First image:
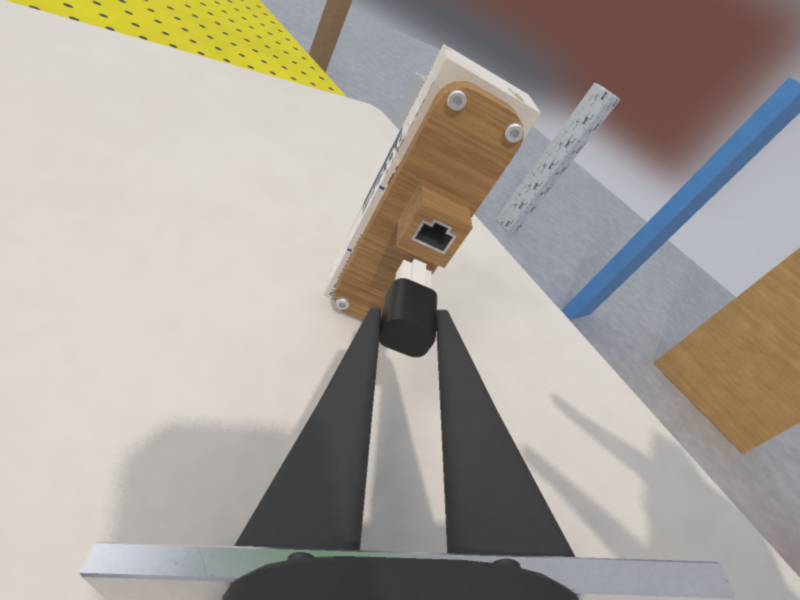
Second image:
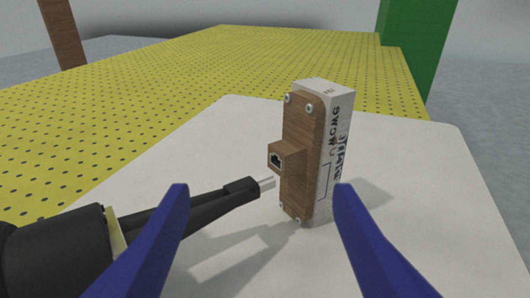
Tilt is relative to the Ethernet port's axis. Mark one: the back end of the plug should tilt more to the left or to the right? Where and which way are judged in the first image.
right
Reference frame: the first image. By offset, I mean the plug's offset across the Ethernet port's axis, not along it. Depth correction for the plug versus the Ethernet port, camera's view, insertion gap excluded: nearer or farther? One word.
nearer
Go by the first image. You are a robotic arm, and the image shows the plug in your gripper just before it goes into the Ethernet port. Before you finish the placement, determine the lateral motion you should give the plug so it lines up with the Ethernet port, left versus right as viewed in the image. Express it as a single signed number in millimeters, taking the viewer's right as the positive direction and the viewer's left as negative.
+7.7 mm
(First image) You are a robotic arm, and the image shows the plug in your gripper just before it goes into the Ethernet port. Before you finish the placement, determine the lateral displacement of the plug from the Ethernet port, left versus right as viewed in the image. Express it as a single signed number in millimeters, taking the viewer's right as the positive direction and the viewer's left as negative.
-7.7 mm
